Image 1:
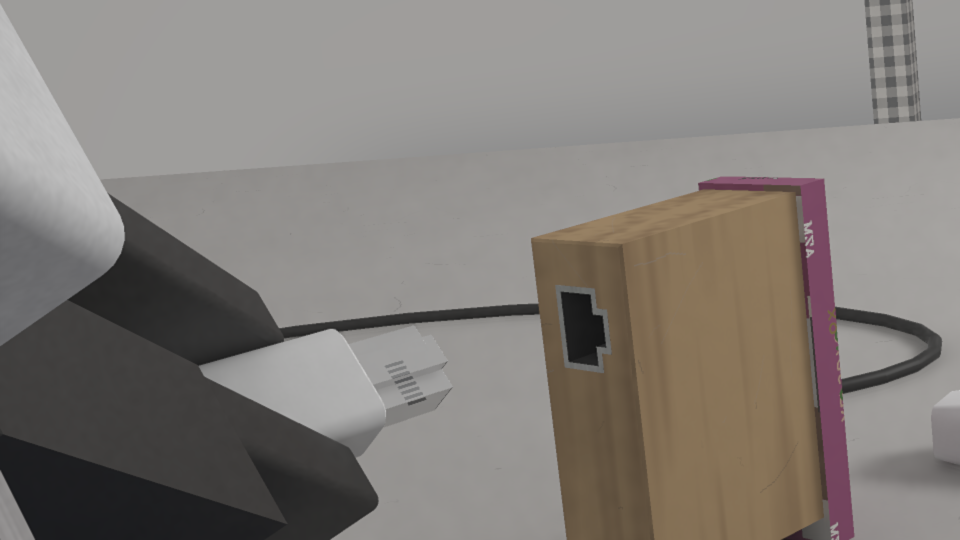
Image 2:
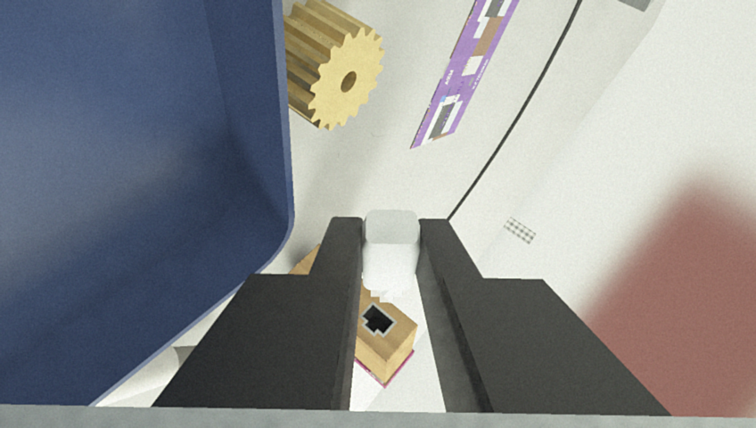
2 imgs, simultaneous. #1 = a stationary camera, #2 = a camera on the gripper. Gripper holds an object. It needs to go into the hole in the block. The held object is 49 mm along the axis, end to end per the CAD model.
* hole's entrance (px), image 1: (579,328)
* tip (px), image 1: (425,367)
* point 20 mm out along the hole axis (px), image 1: (488,359)
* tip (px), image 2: (386,288)
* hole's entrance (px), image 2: (378,319)
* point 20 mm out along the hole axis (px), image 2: (378,303)
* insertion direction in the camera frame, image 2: [0.00, 0.51, 0.86]
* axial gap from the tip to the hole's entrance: 29.6 mm
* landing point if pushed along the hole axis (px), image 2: (385,314)
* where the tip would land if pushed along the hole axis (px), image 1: (562,321)

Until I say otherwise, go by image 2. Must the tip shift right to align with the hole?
no

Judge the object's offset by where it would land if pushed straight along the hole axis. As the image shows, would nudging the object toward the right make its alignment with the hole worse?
Yes

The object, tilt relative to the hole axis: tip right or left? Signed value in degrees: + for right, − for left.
-1

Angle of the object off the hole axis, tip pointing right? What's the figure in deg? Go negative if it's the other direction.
-1

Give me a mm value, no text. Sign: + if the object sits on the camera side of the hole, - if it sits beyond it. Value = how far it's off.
-2.4

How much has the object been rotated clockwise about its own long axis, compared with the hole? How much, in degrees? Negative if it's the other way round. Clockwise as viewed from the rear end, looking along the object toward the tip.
-40

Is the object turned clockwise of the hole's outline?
No.

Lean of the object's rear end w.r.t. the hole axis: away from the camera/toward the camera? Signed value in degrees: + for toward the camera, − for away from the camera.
+1
